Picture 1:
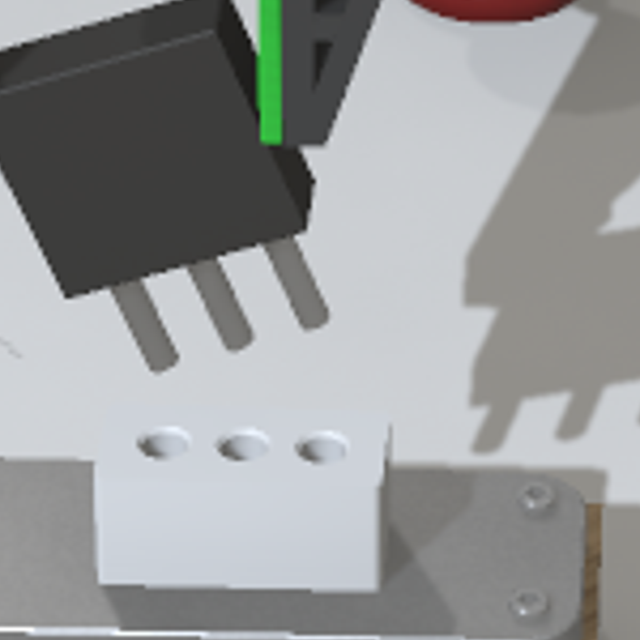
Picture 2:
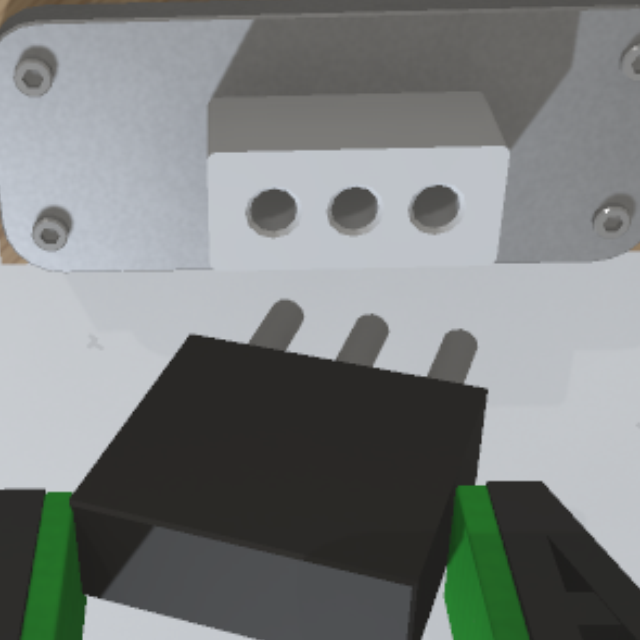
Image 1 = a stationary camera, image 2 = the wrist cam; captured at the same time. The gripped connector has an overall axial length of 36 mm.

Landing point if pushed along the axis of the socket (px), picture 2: (356, 245)
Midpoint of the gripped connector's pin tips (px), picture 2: (372, 329)
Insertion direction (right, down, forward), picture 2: [0.01, -0.60, 0.80]
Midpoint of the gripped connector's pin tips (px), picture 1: (239, 341)
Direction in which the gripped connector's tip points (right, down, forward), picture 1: [0.28, 0.82, 0.50]
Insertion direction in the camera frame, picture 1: [-0.08, 0.86, 0.51]

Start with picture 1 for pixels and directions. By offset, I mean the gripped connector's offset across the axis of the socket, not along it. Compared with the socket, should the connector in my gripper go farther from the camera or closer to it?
It should go farther from the camera.

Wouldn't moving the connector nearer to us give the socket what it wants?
No
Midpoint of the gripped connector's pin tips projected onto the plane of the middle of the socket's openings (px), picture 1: (242, 467)
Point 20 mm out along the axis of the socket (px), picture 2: (376, 318)
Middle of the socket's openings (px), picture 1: (243, 444)
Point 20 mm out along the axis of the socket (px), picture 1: (240, 282)
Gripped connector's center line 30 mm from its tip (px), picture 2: (264, 533)
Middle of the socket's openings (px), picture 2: (355, 210)
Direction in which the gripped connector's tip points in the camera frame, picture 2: [0.37, -0.56, 0.75]

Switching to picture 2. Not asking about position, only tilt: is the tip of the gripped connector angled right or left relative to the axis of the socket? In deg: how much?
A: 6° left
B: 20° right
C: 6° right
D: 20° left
B

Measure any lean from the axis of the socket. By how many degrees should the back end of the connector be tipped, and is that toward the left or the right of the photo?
20°, toward the right.
